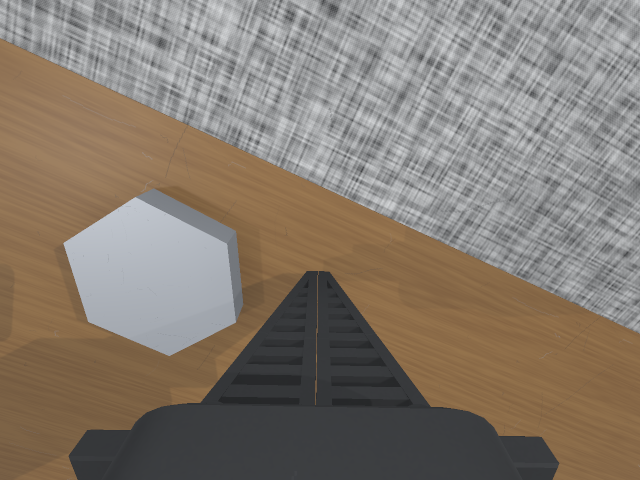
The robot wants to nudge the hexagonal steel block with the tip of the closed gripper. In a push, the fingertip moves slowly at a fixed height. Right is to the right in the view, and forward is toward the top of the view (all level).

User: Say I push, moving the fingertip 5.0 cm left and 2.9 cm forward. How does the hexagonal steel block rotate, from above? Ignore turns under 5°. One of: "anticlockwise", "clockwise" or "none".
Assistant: anticlockwise

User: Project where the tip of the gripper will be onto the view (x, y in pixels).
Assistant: (182, 214)

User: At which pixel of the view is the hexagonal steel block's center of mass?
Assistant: (161, 276)

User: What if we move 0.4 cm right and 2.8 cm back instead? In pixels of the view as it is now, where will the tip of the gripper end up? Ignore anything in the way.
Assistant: (328, 338)

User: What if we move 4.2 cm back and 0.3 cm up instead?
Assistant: (318, 369)
